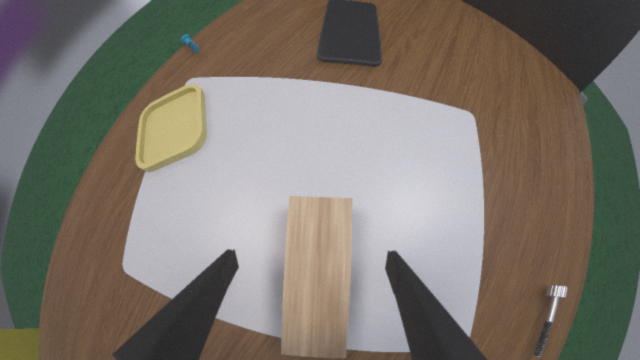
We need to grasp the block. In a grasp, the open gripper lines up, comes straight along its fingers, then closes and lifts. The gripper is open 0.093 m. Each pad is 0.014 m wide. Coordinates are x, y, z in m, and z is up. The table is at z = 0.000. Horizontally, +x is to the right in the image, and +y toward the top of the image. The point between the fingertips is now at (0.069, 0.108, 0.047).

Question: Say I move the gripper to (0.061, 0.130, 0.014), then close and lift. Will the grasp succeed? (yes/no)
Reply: yes

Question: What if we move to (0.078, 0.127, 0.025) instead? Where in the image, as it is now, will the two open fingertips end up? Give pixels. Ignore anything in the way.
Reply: (261, 232) and (390, 231)

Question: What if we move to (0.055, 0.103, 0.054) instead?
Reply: (213, 263) and (367, 269)
